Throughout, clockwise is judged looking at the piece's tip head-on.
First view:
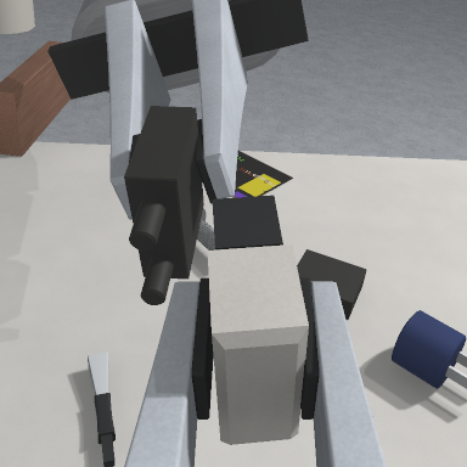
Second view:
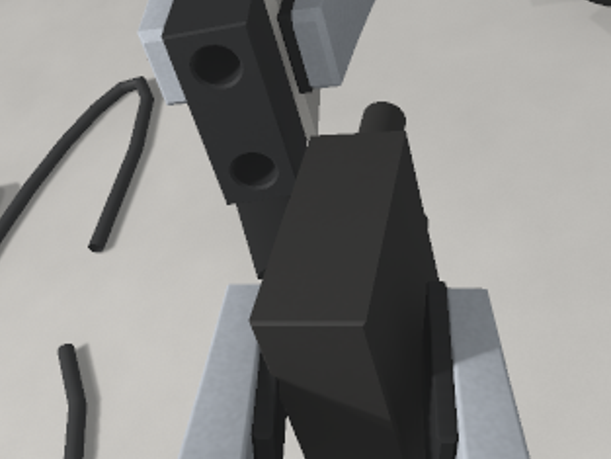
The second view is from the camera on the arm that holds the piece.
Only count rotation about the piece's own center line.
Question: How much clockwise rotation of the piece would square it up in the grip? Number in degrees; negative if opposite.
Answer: -13

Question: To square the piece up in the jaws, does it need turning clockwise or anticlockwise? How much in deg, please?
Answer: anticlockwise, 13 degrees
